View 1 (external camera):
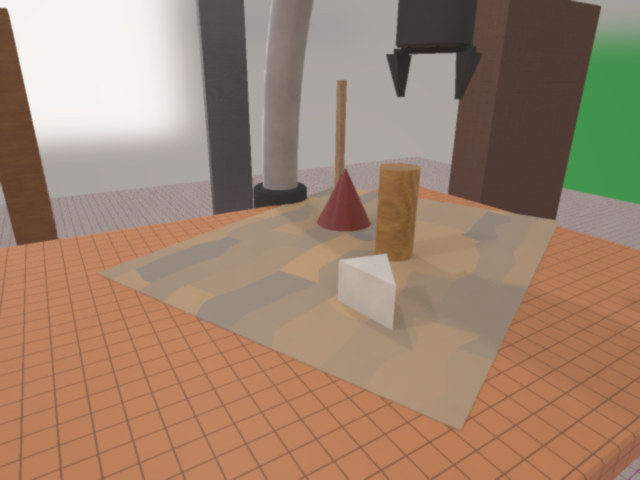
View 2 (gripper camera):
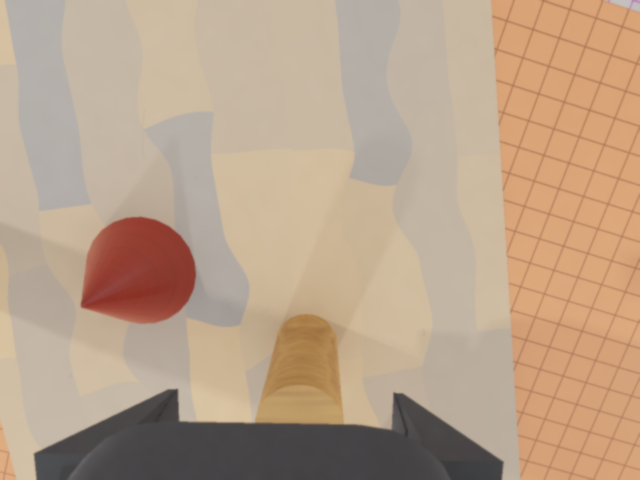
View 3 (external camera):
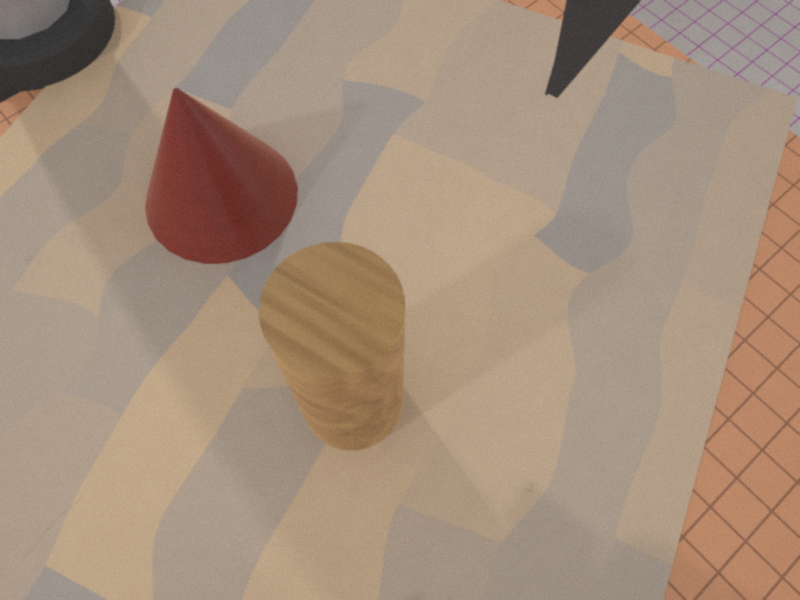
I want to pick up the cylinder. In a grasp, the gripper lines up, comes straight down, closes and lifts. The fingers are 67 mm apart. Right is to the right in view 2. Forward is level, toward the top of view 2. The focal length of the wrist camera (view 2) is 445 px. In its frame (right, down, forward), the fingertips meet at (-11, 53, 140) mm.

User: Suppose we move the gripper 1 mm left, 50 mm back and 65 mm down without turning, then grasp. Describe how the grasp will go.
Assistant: The fingers miss it, and close on air.
